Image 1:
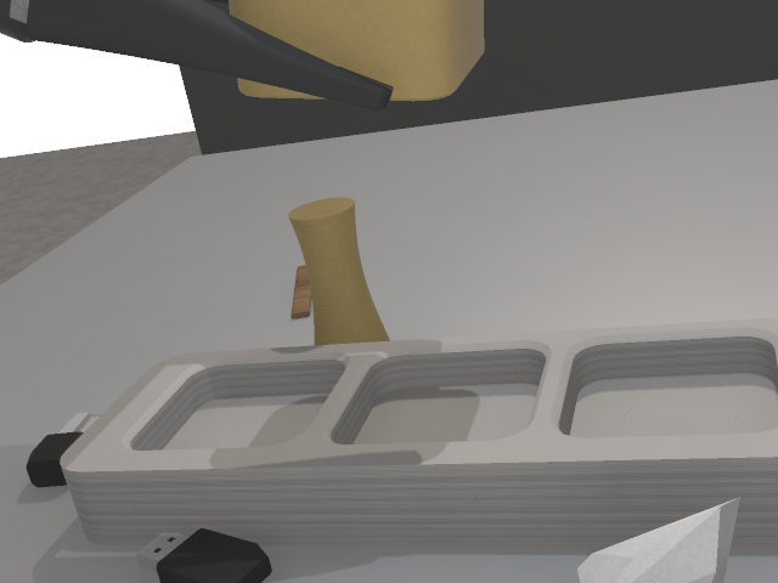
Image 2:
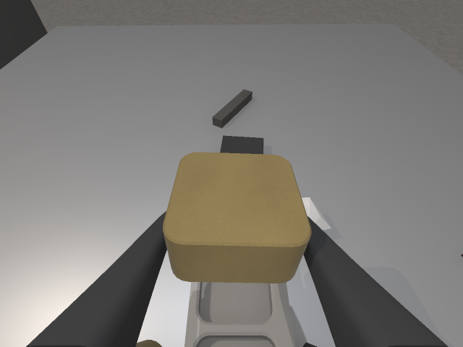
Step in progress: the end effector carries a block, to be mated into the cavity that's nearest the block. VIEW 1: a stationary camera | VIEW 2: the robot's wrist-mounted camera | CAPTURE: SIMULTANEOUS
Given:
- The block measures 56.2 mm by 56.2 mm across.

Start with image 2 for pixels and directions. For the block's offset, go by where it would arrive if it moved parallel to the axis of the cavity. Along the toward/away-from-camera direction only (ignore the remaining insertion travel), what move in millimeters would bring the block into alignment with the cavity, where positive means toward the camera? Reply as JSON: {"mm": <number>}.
{"mm": -4}

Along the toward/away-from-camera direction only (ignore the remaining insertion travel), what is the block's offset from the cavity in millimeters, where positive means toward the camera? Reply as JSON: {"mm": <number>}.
{"mm": 4}

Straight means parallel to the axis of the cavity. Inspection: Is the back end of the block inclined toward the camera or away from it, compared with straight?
The back end is inclined 9° away from the camera.

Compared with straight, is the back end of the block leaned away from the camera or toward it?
Away from the camera

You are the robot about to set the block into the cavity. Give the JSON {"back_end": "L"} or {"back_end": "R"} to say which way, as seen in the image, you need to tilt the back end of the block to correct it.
{"back_end": "L"}

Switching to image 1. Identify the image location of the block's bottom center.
(366, 71)

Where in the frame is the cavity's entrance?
(440, 388)

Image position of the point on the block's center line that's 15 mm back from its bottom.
(363, 14)

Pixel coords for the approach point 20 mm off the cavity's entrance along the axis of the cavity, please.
(428, 327)

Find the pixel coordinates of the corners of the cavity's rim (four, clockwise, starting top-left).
(375, 351), (548, 341), (522, 435), (320, 441)

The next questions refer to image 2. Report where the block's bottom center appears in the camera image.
(233, 229)

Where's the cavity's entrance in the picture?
(235, 281)

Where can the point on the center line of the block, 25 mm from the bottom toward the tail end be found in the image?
(236, 194)

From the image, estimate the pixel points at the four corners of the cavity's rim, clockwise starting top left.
(202, 248), (266, 248), (274, 321), (196, 321)

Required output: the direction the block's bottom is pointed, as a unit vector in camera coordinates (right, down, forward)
[-0.04, 0.77, 0.64]

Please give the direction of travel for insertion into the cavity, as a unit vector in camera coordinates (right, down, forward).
[0.00, 0.66, 0.75]

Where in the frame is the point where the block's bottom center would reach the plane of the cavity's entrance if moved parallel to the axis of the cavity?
(232, 286)

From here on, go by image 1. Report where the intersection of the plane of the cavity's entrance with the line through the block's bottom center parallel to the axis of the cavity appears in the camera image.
(428, 386)
